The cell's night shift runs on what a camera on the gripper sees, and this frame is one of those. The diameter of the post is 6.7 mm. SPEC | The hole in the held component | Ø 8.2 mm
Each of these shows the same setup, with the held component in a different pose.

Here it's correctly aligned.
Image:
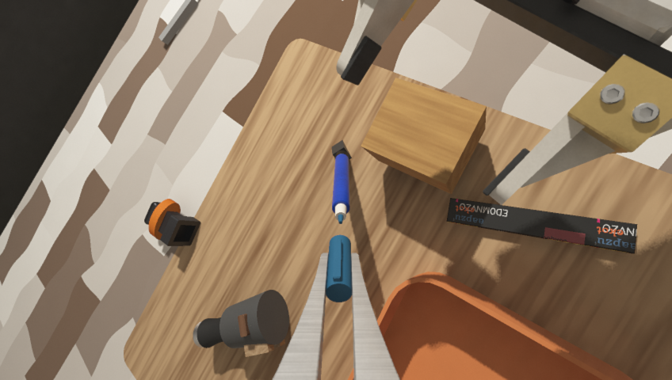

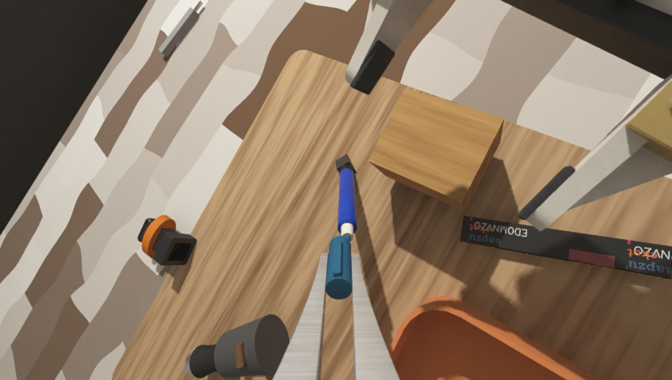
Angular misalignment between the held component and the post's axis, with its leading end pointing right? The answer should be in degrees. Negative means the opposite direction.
0

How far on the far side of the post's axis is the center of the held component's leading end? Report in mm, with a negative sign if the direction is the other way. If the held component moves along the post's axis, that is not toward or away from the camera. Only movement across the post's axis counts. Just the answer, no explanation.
-0.1

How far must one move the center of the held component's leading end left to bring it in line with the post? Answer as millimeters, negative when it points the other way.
-3.6

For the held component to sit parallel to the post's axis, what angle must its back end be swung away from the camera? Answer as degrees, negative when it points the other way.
3

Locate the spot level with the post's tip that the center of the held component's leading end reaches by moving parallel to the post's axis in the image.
(340, 244)

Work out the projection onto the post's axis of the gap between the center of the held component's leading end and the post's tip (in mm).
0.4 mm

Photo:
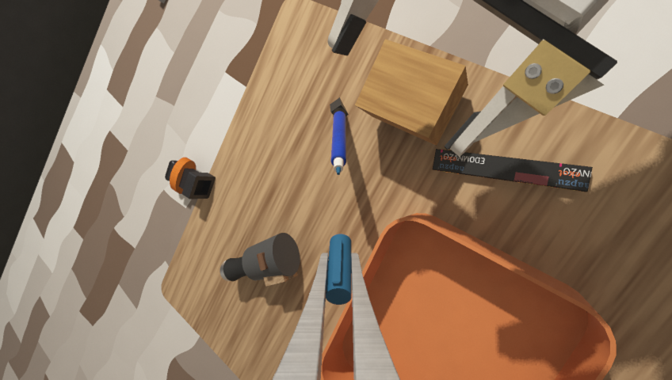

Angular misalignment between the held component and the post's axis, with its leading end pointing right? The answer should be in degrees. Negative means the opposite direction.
1

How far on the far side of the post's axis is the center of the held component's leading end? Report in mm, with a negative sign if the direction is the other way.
-0.3

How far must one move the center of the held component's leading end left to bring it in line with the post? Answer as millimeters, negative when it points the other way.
1.8

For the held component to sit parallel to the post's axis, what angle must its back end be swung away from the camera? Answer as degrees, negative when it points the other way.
3

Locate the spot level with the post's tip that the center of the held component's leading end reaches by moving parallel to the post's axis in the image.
(341, 173)

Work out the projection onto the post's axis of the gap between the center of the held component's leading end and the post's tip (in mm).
58.9 mm
